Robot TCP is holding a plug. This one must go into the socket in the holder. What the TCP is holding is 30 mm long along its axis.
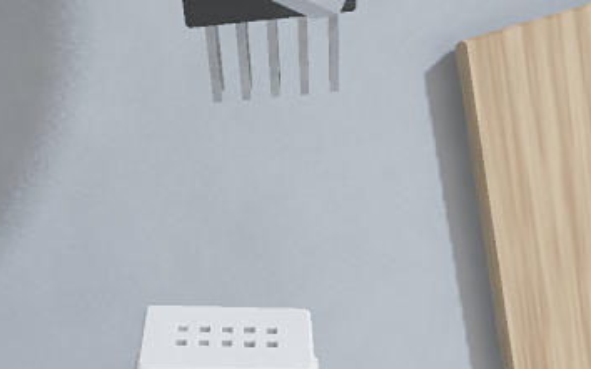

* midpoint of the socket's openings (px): (226, 335)
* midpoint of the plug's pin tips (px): (276, 90)
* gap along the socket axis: 26.4 mm
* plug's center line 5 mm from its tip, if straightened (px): (279, 27)
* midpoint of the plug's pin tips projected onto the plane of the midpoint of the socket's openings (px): (262, 334)
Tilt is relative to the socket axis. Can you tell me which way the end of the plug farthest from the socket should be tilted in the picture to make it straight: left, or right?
Right
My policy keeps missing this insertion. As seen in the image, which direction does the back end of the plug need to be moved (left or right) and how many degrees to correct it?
Right, 7 degrees
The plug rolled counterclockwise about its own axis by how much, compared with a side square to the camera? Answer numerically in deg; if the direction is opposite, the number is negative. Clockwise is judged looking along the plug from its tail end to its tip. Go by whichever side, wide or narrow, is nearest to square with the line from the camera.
-3
